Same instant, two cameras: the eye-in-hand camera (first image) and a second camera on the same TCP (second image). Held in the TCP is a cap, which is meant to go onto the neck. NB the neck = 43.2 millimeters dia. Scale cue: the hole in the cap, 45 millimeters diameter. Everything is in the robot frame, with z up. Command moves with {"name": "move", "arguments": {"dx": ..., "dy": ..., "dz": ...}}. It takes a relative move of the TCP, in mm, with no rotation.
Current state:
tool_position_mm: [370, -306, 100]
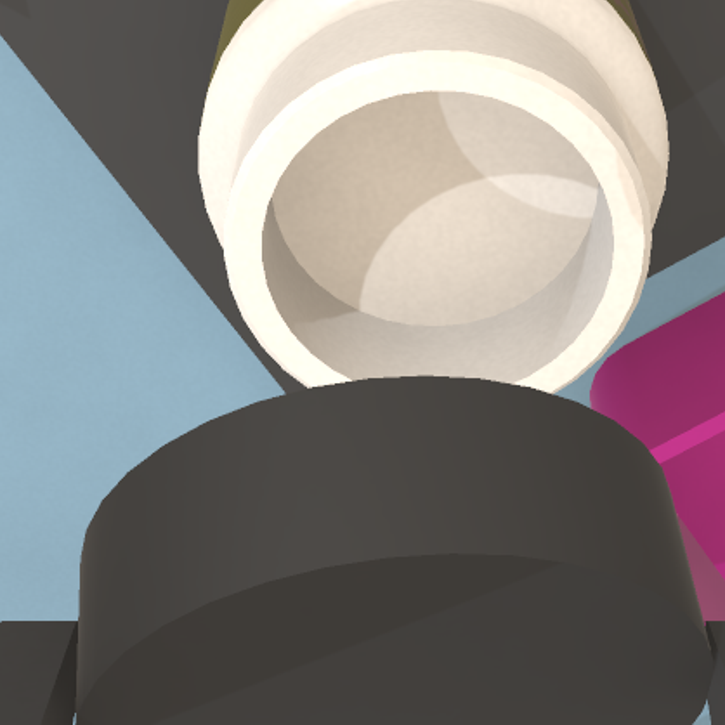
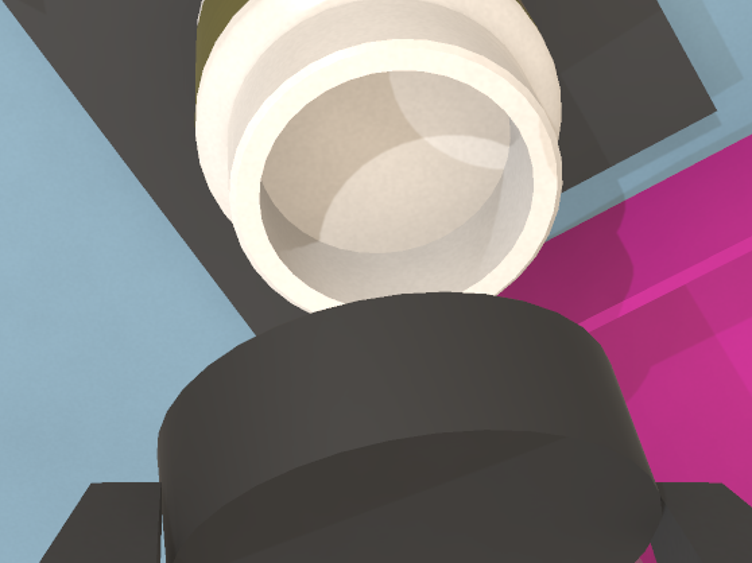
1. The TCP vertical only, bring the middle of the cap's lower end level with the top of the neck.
{"name": "move", "arguments": {"dx": 0, "dy": 0, "dz": -36}}

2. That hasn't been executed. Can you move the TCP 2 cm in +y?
{"name": "move", "arguments": {"dx": 0, "dy": 20, "dz": 0}}
